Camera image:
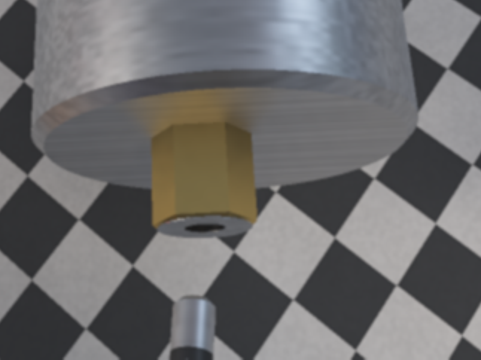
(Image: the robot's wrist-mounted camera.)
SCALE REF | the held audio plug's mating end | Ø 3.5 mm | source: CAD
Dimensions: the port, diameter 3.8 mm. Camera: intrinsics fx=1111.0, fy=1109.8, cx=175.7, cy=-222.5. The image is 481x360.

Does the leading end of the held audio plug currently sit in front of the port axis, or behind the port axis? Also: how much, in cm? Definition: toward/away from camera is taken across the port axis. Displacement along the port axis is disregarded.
0.79 cm in front
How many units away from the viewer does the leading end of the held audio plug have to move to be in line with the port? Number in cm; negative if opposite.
0.79
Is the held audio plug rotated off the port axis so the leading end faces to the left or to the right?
Right
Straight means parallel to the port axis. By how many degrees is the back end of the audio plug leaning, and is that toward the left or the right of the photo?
6°, toward the left.
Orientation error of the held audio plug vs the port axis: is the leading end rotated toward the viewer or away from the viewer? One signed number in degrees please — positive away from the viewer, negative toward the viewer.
13
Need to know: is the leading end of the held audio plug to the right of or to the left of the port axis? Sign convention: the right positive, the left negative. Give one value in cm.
-0.11
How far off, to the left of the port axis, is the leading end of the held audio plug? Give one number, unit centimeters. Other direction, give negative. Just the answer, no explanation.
0.11
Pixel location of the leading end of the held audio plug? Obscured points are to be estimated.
(194, 301)
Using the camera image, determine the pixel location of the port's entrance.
(205, 227)
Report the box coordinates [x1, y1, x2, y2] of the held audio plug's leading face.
[180, 294, 209, 307]
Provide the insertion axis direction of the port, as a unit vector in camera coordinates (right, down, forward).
[-0.03, -0.83, 0.55]
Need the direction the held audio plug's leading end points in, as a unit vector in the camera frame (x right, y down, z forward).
[0.07, -0.68, 0.73]
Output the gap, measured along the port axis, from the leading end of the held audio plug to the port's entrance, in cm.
0.74
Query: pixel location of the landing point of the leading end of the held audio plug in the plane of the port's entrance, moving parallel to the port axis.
(191, 208)
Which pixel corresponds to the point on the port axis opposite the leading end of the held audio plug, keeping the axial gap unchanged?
(208, 314)
